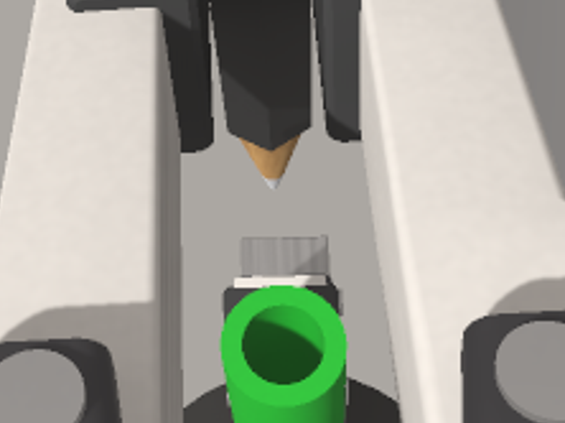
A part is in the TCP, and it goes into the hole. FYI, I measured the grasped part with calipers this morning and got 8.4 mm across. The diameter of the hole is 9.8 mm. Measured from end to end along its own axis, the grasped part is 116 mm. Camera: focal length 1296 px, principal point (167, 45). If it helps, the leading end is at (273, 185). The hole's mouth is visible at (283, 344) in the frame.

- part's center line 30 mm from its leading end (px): (263, 42)
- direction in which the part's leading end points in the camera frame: [0.10, 0.47, 0.88]
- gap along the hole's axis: 32 mm
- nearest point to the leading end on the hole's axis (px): (274, 229)
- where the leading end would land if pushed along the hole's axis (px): (282, 305)
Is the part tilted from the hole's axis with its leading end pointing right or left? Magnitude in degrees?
0°
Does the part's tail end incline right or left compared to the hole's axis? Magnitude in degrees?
0°
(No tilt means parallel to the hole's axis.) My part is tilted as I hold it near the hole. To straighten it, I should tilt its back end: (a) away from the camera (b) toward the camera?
a
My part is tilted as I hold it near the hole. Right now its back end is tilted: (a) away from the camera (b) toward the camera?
b
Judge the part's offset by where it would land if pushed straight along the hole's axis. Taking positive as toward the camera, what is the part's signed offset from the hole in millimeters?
-5 mm
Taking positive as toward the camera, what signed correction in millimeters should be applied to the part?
+5 mm
